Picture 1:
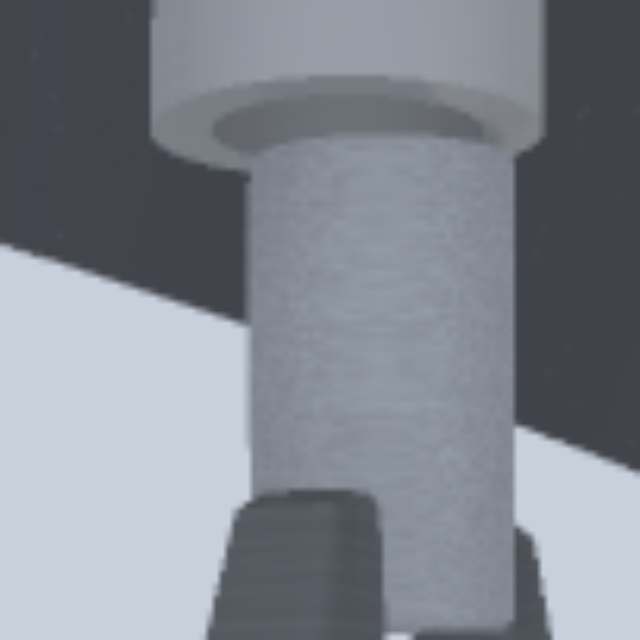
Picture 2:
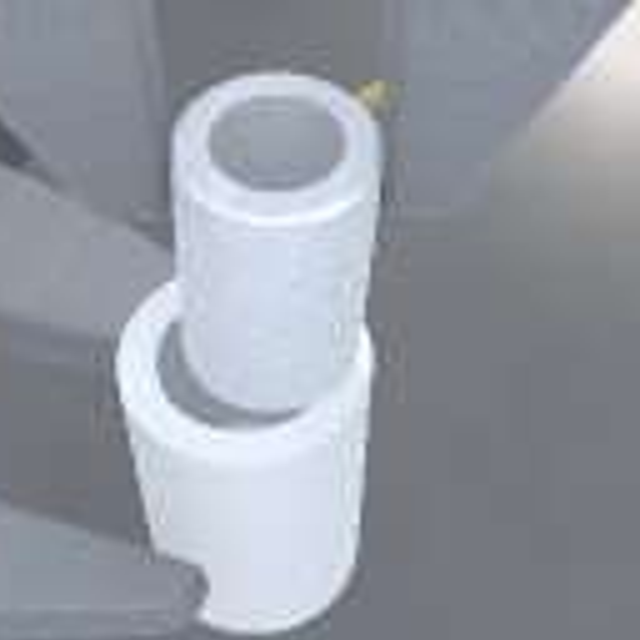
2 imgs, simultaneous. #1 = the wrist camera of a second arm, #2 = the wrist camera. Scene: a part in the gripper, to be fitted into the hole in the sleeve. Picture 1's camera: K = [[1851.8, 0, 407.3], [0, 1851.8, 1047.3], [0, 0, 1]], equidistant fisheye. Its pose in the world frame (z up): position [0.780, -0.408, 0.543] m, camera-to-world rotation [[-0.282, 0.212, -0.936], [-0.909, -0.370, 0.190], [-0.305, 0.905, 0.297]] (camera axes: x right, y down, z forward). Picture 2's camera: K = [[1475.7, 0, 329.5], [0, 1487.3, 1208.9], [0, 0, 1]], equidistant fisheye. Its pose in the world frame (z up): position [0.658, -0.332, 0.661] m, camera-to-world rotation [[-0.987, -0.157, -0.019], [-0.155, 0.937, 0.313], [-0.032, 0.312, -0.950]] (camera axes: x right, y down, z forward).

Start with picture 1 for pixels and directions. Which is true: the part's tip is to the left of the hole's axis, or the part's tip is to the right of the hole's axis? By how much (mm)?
right, 2.1 mm
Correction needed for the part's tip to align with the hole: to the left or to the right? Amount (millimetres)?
left, 2.1 mm
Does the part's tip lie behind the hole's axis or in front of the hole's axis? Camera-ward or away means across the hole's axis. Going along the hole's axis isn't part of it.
behind
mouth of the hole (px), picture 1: (347, 131)
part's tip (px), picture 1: (381, 163)
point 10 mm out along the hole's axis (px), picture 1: (346, 290)
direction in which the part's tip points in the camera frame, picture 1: [0.00, -0.97, -0.25]
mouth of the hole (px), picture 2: (244, 358)
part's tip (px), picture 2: (271, 339)
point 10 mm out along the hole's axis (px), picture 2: (240, 297)
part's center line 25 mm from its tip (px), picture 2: (276, 172)
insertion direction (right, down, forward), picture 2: [-0.02, 0.00, 1.00]
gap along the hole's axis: 1.6 mm
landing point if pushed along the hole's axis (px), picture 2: (271, 348)
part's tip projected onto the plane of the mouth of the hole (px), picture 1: (381, 139)
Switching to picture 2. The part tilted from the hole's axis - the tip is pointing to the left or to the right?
left
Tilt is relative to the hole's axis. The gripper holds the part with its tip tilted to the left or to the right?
The tip is tilted to the left.
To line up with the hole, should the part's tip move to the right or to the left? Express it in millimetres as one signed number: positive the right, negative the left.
-2.5
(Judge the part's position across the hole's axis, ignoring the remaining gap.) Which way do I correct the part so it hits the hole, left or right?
left
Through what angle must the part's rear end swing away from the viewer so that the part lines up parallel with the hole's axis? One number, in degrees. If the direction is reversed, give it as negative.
0.9
